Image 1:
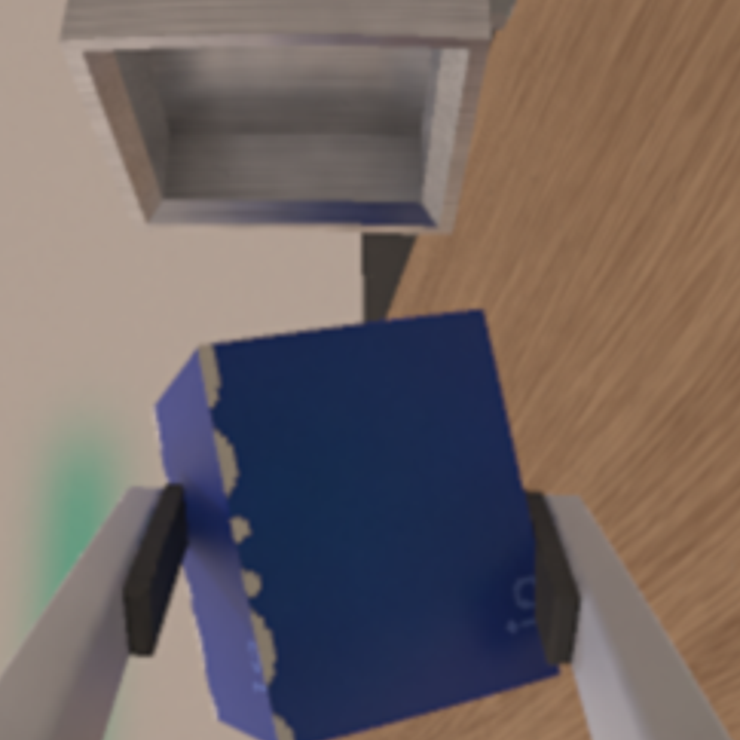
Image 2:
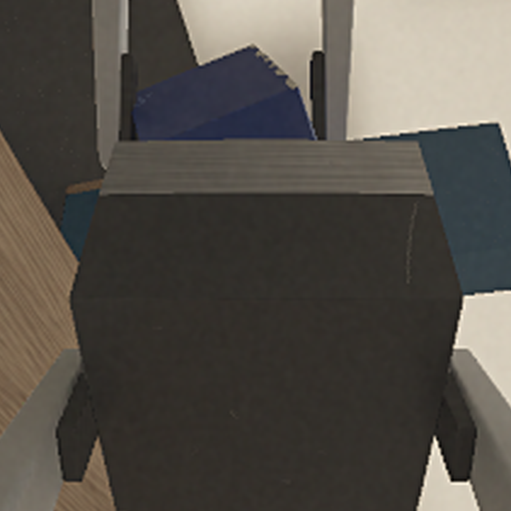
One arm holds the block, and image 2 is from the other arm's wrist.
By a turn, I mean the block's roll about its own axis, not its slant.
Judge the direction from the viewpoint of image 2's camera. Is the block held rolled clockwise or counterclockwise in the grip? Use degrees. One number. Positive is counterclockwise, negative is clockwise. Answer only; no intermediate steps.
19

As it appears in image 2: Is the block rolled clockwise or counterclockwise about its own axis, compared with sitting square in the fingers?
Counterclockwise

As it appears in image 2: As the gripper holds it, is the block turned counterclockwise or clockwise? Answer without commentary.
Counterclockwise

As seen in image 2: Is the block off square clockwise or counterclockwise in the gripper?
Counterclockwise

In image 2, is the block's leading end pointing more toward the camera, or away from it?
Toward
